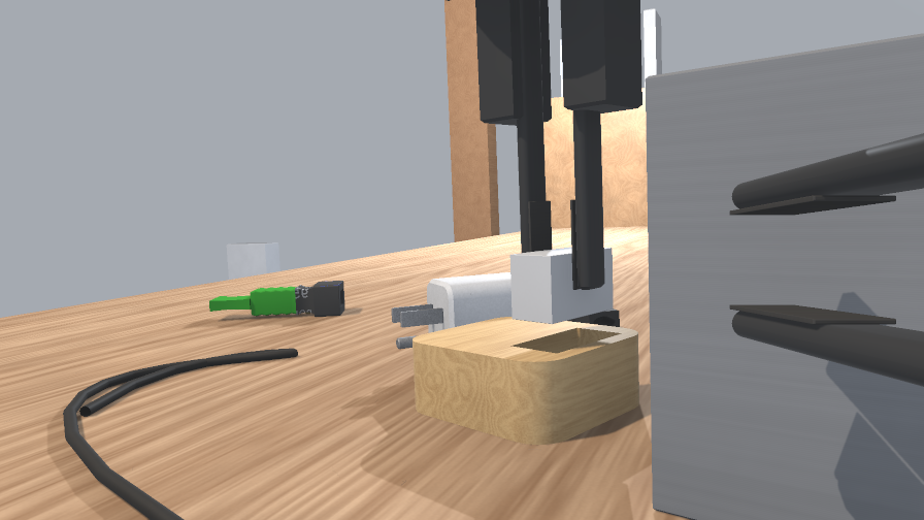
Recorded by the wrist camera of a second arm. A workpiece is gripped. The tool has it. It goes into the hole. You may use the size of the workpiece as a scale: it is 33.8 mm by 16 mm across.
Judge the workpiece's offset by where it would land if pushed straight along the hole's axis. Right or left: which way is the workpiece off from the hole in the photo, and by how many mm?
Left, 1.0 mm
